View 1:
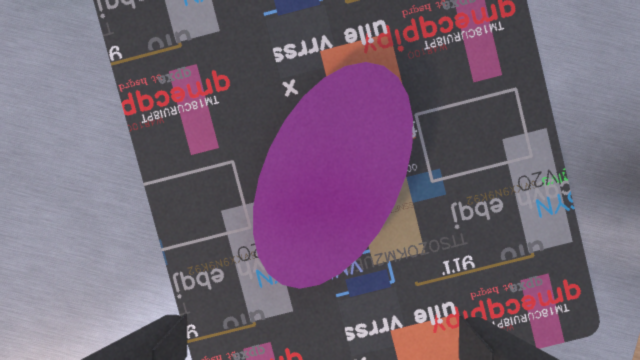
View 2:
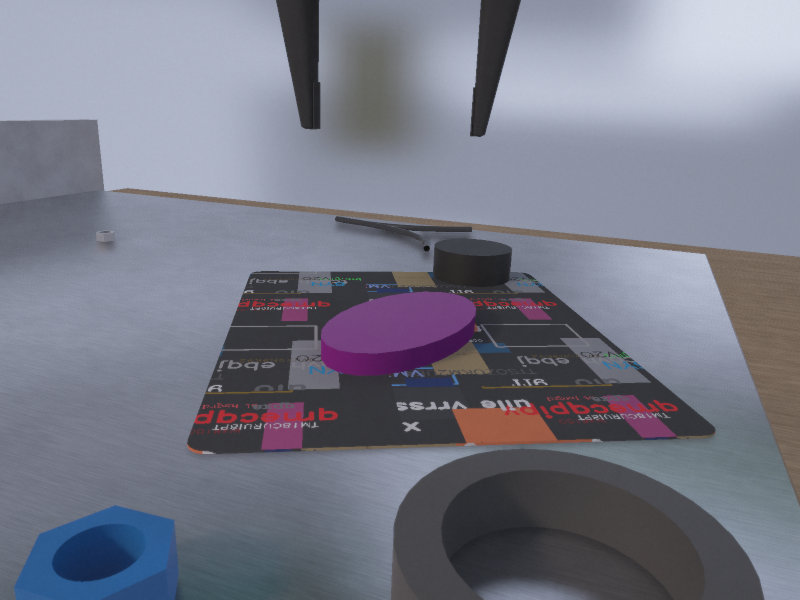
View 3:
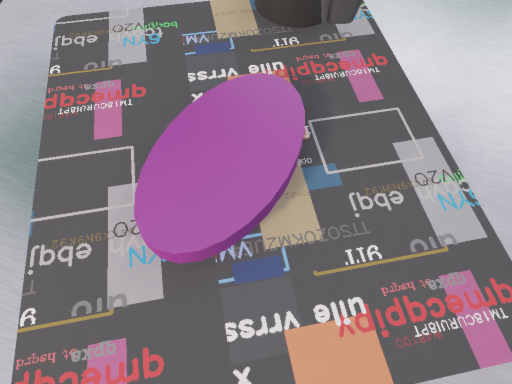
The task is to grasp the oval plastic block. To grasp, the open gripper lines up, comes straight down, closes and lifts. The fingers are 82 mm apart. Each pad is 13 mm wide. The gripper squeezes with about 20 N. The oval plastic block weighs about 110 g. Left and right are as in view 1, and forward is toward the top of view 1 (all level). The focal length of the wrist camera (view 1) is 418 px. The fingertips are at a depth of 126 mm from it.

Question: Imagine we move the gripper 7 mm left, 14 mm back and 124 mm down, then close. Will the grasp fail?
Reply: Yes

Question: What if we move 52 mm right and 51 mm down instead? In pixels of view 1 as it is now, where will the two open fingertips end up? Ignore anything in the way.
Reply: (347, 285) and (542, 286)

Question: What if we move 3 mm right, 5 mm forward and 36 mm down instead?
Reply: (224, 284) and (435, 285)
